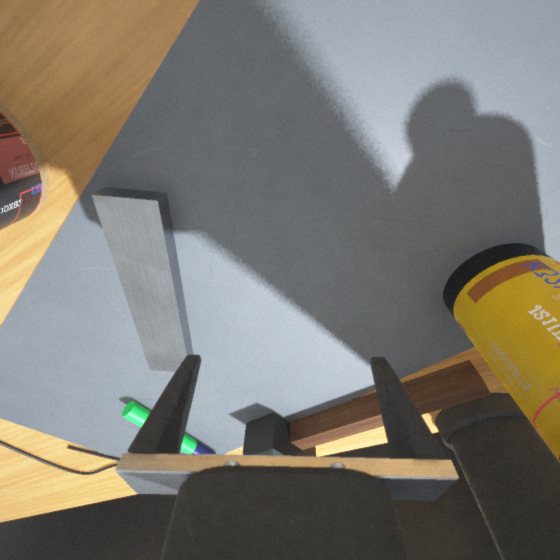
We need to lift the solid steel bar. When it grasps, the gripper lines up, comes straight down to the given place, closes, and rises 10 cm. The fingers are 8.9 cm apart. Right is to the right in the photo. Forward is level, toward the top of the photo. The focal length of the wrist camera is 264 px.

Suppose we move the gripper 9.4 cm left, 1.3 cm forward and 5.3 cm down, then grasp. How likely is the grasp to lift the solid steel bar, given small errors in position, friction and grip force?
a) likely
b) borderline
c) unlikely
a

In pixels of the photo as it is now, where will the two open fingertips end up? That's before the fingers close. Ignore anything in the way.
(78, 277) and (210, 278)

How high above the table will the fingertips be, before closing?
0.8 cm

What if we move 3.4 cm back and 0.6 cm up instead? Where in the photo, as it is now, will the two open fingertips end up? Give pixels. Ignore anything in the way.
(208, 403) and (361, 405)

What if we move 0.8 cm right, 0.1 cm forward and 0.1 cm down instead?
(216, 354) and (386, 356)

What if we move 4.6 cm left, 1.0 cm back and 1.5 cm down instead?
(134, 346) and (282, 348)

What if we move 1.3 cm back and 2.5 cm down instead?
(214, 339) and (356, 340)
